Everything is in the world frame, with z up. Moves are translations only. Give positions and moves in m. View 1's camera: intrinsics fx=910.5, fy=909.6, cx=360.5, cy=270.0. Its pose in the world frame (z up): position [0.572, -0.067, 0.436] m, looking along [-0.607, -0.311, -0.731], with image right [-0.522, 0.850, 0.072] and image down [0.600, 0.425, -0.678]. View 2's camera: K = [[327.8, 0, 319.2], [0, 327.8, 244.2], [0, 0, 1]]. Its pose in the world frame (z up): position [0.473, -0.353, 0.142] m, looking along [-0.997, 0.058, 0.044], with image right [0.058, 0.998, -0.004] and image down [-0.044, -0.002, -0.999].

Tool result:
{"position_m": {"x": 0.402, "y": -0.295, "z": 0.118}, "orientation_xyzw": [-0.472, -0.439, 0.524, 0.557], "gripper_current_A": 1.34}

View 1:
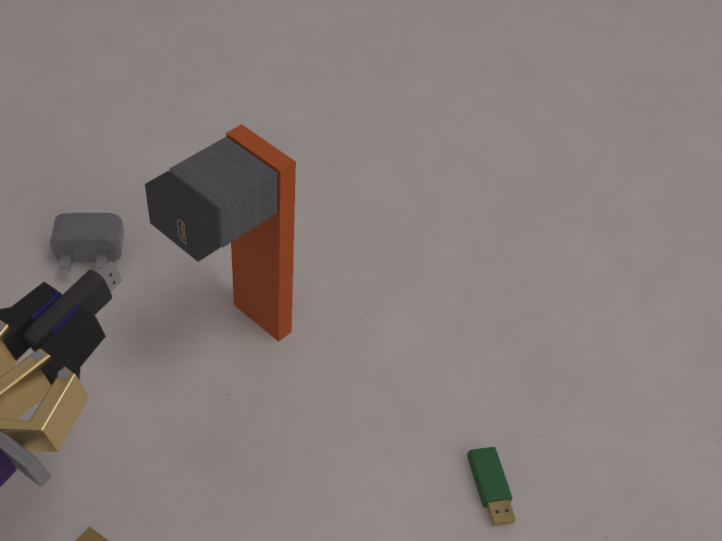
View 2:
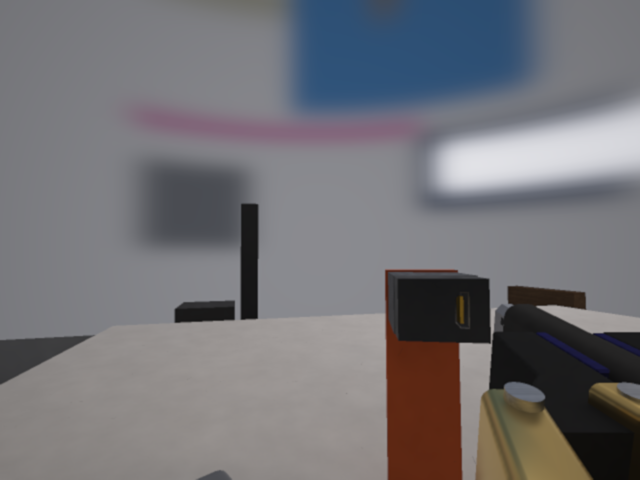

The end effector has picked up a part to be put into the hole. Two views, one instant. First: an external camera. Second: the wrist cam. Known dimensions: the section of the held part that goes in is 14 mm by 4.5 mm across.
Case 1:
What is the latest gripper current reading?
1.34 A
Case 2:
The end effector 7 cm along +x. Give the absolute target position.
{"x": 0.472, "y": -0.295, "z": 0.118}
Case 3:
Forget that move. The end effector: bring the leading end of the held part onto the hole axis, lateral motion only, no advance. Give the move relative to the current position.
{"x": 0.000, "y": 0.000, "z": -0.001}
